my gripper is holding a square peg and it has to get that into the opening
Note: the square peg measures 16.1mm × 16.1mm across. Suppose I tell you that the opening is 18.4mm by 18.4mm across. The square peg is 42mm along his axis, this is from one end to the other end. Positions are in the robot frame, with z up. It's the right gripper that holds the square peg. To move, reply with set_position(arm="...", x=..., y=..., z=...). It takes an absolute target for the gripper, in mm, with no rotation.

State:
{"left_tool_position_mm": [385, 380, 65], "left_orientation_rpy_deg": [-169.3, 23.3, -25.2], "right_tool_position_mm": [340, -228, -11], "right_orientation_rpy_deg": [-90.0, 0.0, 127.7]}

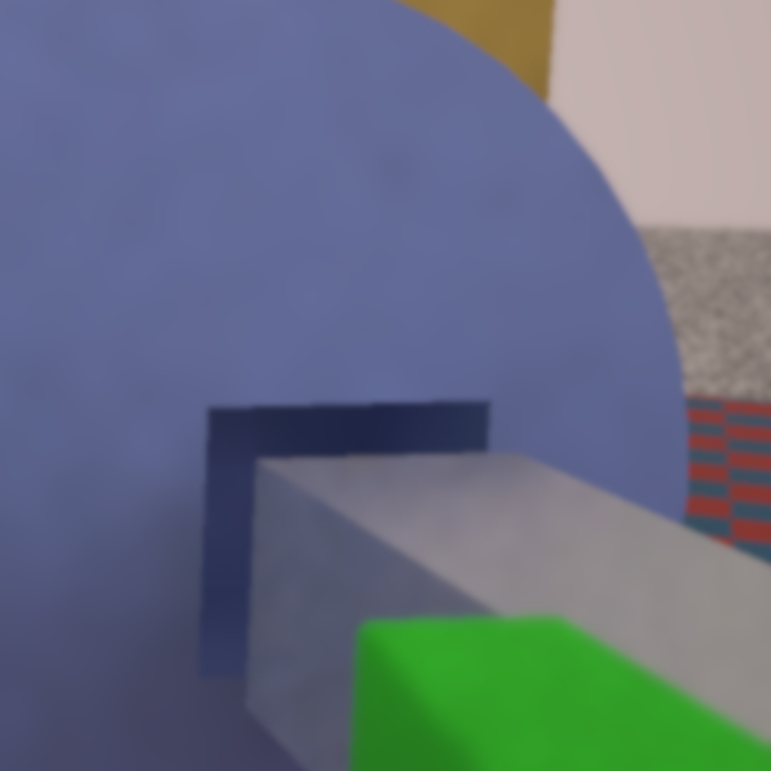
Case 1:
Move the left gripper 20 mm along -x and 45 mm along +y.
set_position(arm="left", x=365, y=425, z=65)
